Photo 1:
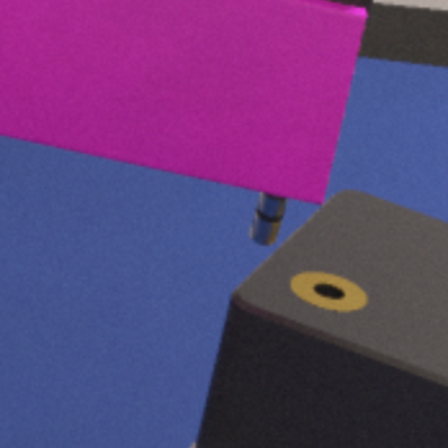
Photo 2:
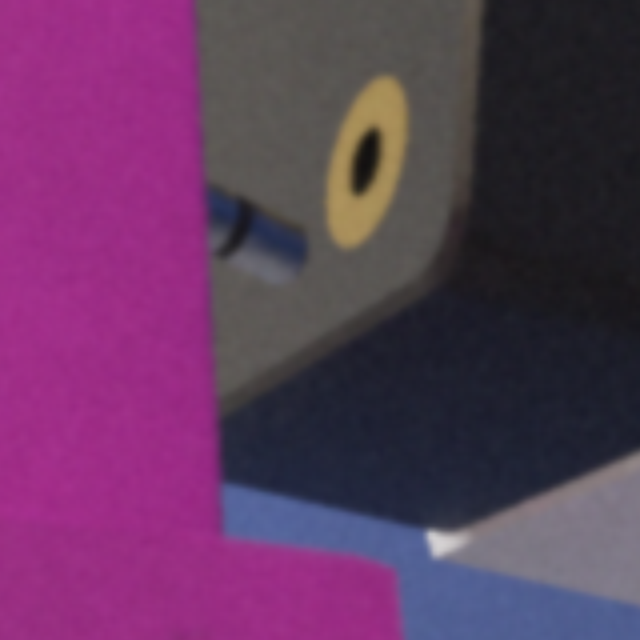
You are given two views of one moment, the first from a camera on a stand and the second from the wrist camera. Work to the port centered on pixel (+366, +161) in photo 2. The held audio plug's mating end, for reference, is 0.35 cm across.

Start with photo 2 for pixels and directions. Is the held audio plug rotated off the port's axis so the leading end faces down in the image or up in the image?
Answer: Down
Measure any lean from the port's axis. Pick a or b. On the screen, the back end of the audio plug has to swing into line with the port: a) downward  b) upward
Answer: a
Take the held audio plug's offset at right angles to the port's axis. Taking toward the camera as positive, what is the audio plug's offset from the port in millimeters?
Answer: 8 mm
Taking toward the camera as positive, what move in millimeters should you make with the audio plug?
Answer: -8 mm
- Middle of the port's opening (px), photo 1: (329, 291)
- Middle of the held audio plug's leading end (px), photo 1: (261, 239)
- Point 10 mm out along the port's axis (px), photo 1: (347, 223)
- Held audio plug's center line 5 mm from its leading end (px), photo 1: (270, 208)
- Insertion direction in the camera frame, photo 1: [-0.27, 0.86, 0.44]
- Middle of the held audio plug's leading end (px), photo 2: (295, 258)
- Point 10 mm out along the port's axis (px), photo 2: (208, 118)
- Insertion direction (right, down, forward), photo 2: [0.93, 0.26, 0.26]
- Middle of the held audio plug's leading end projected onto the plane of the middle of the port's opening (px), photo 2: (393, 283)
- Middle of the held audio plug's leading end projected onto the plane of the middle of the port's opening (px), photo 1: (251, 280)
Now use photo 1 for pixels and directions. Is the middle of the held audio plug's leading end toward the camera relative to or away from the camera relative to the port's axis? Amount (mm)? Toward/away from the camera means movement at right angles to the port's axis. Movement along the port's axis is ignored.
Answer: Toward, 2 mm
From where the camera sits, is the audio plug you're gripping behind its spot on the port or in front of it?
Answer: In front
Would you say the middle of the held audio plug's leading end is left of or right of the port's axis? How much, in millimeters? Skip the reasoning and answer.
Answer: Left, 10 mm
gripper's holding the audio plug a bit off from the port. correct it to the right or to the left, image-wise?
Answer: to the right
